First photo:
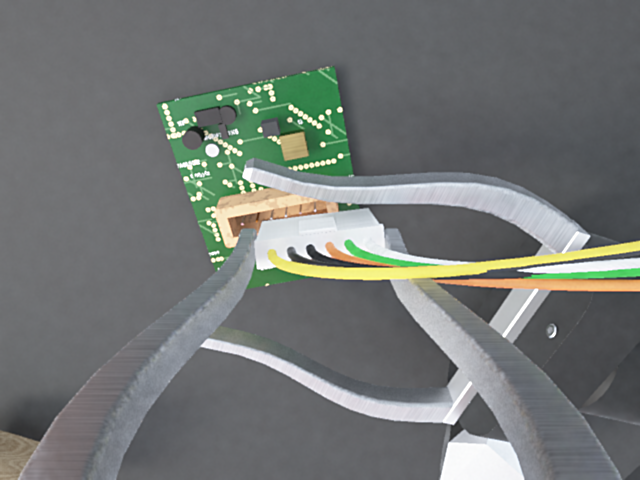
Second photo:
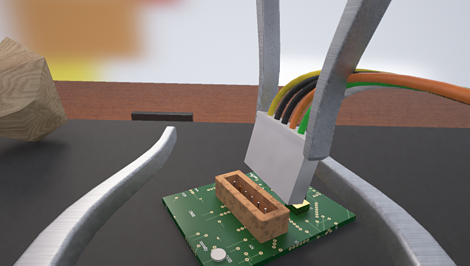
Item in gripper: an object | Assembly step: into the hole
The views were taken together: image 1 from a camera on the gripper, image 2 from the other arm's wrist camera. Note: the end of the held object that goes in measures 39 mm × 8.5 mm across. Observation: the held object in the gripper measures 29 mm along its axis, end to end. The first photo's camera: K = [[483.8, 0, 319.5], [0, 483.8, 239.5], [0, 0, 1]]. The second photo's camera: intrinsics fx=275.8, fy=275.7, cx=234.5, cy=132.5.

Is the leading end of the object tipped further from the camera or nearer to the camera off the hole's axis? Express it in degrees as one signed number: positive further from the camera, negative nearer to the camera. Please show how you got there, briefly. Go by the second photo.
Leading end at (270, 181)
20 mm back along its center line: (282, 143)
If it were straight, that would be at (273, 142)
The difference has a component of 1.3 px further from the camera
At about 0.84 px/mm, that's 1.3 / 0.84 = 1.5 mm
Its tail end leans asin(1.5 / 20) = 4° that way, so its leading end points nearer to the camera
So: -4

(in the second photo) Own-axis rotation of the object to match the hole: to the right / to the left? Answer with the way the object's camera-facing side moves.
right

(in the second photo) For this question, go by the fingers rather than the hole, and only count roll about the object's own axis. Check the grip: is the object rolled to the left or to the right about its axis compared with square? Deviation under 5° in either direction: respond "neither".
right

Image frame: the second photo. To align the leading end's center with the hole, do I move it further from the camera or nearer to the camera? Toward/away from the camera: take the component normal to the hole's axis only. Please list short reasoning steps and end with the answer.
The second photo: leading end at (270, 181), hole at (248, 191)
The first photo: leading end at (316, 225), hole at (278, 219)
Let g be the gap along the axis, d the offset away from the second photo's camera, and s the offset to the right in the second photo
s ≈ 10.4 mm
In the second photo it looks 5.6 mm out along the axis: 0.84 g + 0.54 d - 0.02 s = 5.6
In the first photo it looks 14.3 mm across the axis (right is positive): -0.96 d + 0.29 s = 14.3
Solving: g = 14.5 mm, d = -11.8 mm
So: further

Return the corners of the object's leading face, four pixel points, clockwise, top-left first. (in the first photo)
(262, 221), (368, 208), (370, 230), (265, 243)

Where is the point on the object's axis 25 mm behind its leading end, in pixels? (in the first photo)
(319, 244)

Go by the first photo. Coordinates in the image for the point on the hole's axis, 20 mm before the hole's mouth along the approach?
(274, 243)

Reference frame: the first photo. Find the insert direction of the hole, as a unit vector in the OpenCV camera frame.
[-0.01, -0.47, 0.88]

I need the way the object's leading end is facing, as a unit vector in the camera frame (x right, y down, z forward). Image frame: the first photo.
[-0.04, -0.26, 0.96]

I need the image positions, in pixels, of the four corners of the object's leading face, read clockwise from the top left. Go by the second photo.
(243, 162), (257, 162), (302, 204), (287, 205)

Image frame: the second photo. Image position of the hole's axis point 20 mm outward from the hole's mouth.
(250, 158)

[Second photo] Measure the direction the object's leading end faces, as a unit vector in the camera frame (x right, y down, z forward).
[-0.24, 0.92, 0.29]

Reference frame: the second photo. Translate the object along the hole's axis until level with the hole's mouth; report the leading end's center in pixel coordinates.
(268, 206)

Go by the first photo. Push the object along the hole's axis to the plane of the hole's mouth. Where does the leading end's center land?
(316, 209)
